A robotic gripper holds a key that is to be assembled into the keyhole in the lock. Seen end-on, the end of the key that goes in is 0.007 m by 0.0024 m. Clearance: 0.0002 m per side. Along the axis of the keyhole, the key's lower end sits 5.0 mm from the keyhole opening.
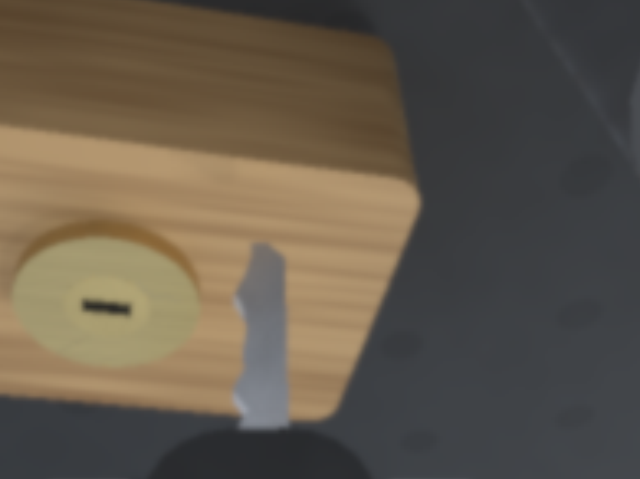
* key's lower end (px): (259, 249)
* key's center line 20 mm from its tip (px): (259, 360)
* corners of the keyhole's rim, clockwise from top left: (82, 298), (132, 303), (130, 316), (82, 311)
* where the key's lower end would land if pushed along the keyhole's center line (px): (258, 223)
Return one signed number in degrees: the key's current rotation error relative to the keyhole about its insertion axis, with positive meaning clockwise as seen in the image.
-12
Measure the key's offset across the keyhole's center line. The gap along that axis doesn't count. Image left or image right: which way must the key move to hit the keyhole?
Image left
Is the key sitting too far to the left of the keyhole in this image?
No
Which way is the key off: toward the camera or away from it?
Toward the camera, 18.1 mm.
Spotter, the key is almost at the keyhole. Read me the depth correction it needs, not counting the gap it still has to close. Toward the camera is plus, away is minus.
-18.1 mm
